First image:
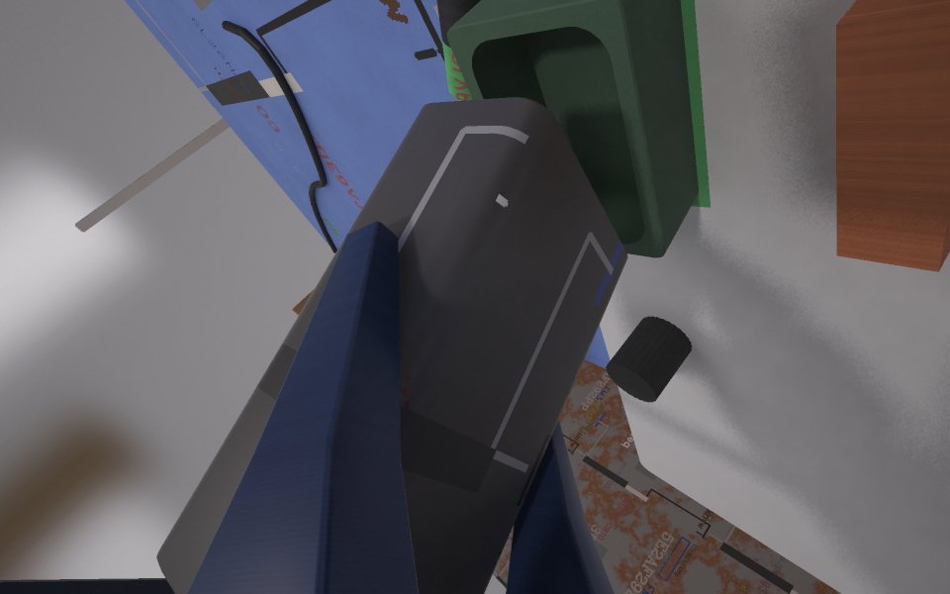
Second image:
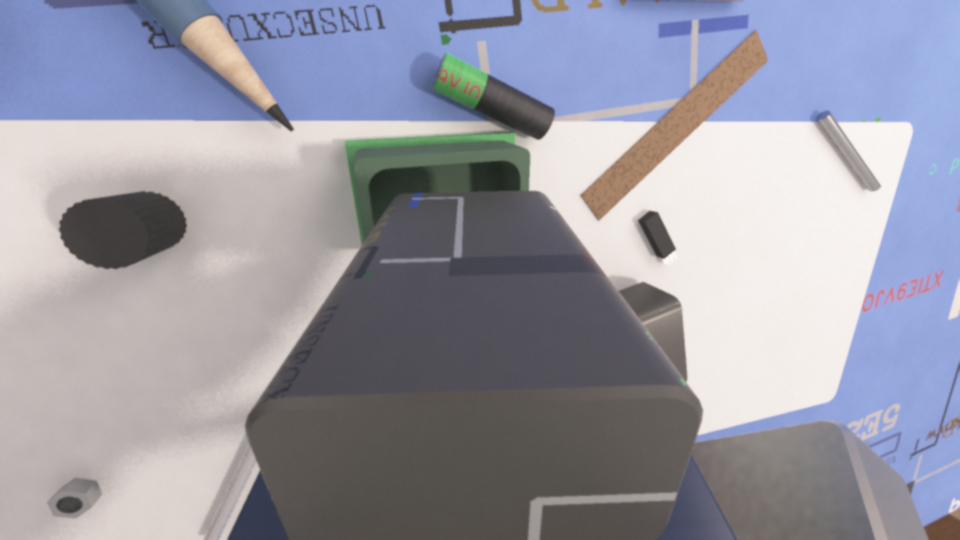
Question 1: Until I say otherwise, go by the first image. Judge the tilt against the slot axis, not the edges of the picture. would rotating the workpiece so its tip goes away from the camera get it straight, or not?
yes
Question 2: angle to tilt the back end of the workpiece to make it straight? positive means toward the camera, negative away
+10.0°
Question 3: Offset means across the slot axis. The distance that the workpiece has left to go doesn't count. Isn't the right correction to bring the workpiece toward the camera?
No
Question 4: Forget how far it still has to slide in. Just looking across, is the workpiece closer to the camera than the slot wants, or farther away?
closer
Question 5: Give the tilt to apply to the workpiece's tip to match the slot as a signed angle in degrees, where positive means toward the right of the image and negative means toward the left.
+10.0°
